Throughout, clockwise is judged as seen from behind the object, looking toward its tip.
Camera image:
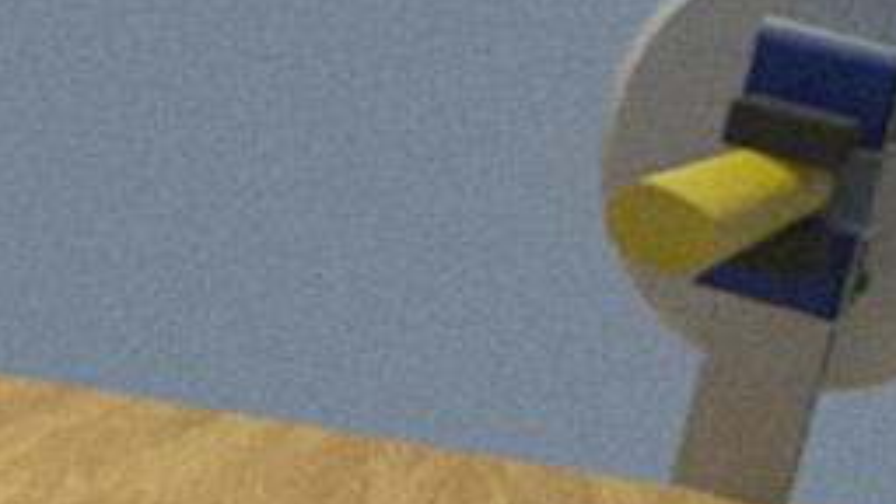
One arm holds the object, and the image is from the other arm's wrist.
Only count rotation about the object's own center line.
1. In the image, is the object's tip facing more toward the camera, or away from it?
Toward
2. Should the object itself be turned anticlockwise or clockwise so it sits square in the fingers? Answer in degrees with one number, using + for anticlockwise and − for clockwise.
-12
